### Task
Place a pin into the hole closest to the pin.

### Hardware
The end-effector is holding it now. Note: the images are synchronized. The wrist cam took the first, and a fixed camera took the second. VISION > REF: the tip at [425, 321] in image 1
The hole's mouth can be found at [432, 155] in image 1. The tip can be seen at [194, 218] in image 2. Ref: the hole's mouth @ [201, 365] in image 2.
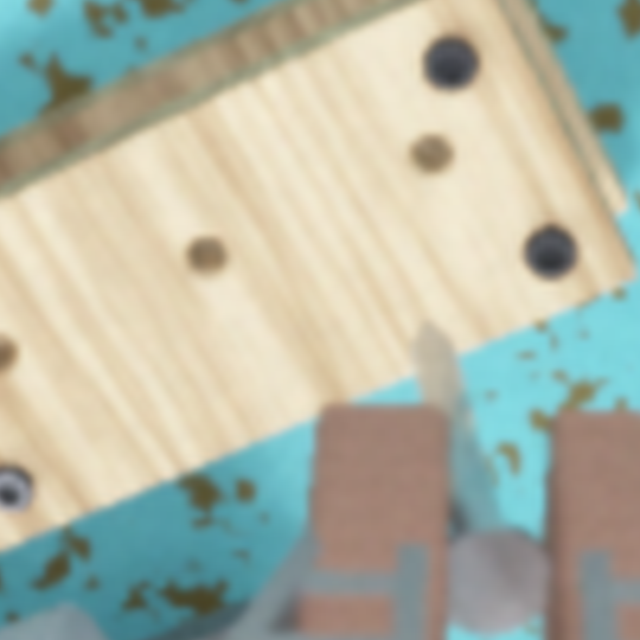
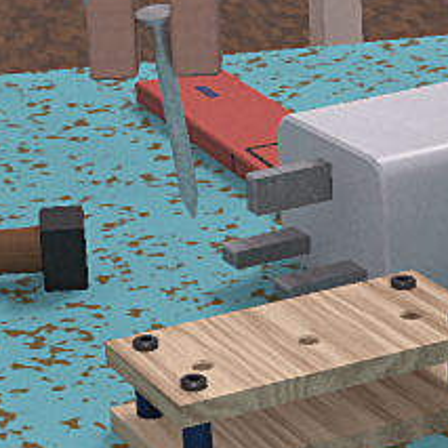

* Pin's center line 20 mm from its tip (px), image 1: [456, 443]
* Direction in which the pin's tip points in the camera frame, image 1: [-0.06, -0.41, 0.91]
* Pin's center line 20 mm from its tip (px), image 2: [174, 112]
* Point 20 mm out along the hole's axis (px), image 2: [195, 257]
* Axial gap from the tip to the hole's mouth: 26.6 mm
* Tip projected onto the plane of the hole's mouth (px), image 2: [202, 363]
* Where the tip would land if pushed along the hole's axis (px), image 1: [430, 164]
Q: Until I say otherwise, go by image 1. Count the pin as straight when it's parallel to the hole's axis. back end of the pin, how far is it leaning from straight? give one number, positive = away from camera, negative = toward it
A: -6.0°
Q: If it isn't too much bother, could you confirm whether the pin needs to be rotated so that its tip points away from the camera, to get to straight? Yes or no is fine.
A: No
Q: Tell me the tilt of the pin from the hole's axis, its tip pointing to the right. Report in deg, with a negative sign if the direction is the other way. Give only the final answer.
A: -6.3
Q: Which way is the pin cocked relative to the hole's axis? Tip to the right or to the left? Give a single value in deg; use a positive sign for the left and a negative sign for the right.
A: 6.3
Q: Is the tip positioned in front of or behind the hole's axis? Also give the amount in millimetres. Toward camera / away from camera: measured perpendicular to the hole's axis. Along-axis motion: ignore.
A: 0.8 mm behind
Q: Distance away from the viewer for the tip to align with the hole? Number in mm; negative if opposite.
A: -0.8
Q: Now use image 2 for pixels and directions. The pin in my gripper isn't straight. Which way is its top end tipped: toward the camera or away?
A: Toward the camera.
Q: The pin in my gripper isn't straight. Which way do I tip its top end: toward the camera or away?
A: Away from the camera.
